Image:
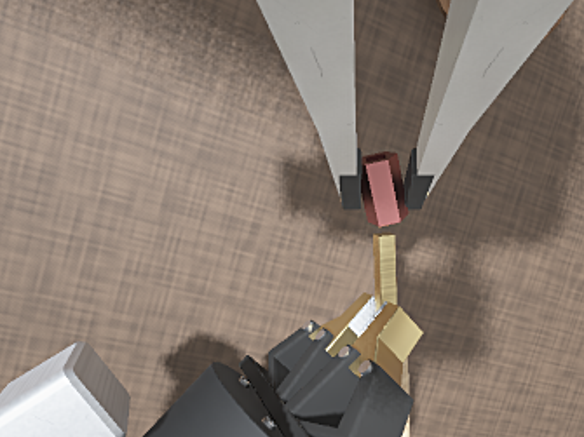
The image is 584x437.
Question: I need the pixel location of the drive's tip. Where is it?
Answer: (383, 234)

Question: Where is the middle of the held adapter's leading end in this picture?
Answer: (388, 218)

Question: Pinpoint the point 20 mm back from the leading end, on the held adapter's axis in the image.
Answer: (376, 163)

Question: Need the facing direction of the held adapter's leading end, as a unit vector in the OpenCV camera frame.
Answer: [0.22, 0.89, 0.40]

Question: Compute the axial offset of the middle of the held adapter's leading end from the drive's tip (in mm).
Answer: 6.2 mm

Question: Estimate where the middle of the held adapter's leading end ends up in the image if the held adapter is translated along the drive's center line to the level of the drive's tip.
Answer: (388, 235)

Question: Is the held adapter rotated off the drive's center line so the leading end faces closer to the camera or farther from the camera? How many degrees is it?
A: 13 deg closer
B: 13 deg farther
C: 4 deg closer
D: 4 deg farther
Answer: B

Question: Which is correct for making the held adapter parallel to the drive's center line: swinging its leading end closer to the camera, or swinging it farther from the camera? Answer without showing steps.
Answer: closer

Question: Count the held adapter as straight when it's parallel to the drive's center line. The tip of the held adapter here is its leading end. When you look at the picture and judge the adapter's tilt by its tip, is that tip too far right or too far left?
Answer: The tip is too far right.

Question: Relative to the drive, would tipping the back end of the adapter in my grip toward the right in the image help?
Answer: Yes

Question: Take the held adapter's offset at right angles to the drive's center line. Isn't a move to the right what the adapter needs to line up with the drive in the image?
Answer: No

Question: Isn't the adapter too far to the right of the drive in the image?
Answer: Yes

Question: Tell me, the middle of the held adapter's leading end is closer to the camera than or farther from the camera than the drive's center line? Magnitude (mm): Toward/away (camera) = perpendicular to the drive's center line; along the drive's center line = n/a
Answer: Can't tell exactly from this view: probably between 14.0 mm closer and 1.0 mm farther. I'd look again from closer, or from another side.

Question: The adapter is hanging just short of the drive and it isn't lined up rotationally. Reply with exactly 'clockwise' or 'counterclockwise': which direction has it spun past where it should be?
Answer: clockwise
